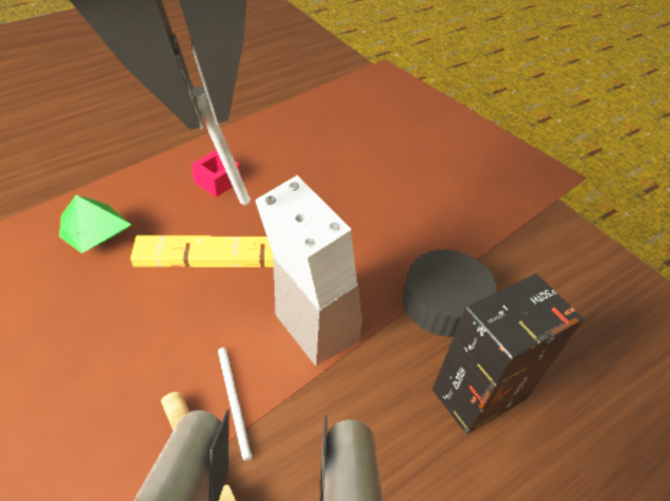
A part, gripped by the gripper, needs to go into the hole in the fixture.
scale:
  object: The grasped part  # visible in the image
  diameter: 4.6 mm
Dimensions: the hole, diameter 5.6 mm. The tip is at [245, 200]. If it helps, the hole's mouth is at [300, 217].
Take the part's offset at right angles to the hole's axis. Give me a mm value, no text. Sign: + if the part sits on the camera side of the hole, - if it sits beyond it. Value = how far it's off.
-11.4
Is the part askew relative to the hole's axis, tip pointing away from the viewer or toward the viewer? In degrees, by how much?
9 deg away
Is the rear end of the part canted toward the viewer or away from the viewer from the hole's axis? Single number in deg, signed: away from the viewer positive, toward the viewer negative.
-9
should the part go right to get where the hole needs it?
yes
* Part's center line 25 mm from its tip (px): [231, 168]
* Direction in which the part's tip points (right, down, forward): [0.09, 0.41, 0.91]
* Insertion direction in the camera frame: [0.11, 0.54, 0.83]
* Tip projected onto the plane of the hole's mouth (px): [249, 213]
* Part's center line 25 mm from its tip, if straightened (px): [231, 161]
